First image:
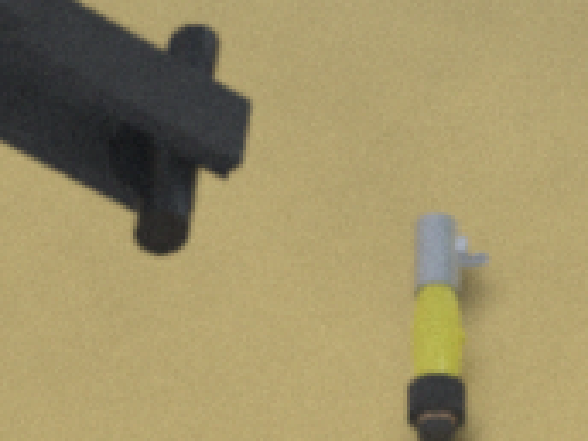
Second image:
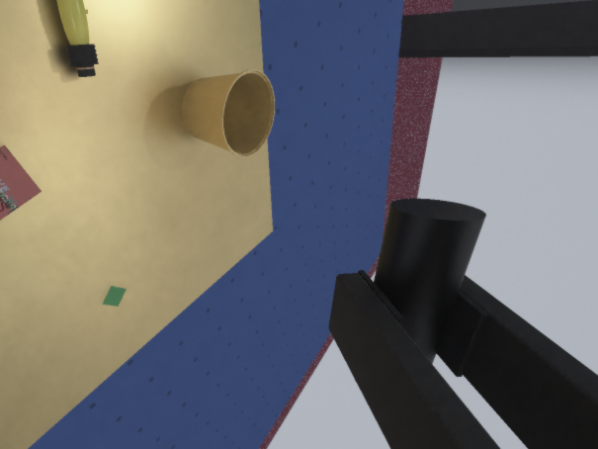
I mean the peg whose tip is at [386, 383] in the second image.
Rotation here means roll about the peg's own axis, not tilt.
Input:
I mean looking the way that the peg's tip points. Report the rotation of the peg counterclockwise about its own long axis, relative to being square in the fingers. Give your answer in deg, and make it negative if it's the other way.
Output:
-24
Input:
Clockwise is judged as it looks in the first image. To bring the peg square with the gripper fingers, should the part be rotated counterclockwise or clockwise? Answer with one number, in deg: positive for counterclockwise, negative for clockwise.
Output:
-24
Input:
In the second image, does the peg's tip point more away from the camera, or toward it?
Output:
Away
